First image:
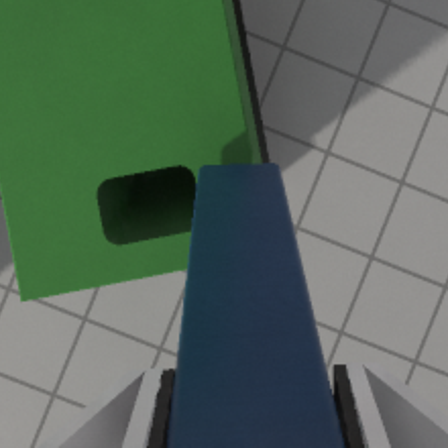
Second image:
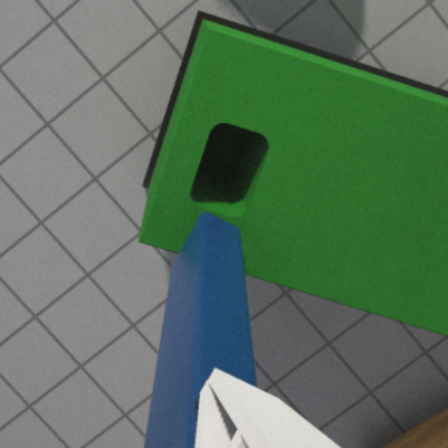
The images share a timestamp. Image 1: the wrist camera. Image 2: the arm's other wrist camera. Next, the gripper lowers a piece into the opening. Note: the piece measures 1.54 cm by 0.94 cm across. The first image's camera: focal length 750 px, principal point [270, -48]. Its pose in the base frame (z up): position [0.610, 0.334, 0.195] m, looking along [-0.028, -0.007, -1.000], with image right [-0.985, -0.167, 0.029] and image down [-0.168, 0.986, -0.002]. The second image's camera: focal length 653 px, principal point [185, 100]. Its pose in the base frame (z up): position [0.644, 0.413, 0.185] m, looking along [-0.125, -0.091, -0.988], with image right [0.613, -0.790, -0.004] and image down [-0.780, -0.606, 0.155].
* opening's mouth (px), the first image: [149, 205]
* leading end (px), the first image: [239, 188]
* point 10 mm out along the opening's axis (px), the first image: [141, 224]
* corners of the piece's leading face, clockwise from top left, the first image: [198, 165], [280, 162], [281, 212], [198, 214]
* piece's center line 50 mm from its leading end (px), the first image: [247, 329]
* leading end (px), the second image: [205, 250]
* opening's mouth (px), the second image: [229, 170]
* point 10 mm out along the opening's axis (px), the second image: [232, 183]
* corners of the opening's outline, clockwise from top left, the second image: [214, 118], [273, 137], [244, 220], [186, 202]
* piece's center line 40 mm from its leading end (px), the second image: [202, 355]
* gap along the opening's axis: 1.9 mm
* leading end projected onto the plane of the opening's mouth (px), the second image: [205, 247]
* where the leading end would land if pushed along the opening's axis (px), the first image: [239, 185]
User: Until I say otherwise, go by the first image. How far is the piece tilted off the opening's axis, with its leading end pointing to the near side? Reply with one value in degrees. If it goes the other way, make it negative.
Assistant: 1
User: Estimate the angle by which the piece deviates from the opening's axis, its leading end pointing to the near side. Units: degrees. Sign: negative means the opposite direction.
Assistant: 1
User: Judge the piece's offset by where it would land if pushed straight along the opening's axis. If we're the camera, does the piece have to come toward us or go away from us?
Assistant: away from us
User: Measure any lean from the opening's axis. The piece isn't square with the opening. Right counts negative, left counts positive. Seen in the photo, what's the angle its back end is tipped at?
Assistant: -2°
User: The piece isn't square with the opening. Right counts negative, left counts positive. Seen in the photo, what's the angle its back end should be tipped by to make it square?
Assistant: 2°
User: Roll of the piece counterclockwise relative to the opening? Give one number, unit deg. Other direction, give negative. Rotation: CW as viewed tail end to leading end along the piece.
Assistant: -10
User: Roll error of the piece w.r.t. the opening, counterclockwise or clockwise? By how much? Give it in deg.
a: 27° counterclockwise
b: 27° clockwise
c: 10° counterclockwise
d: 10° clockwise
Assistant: d
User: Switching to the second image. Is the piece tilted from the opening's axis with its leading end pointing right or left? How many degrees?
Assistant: right, 2°
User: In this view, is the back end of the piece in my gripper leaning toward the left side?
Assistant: Yes
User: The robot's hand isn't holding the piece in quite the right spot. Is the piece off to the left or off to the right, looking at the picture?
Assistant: It's off to the left.
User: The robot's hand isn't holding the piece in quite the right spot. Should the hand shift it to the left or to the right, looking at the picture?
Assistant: It should shift it to the right.
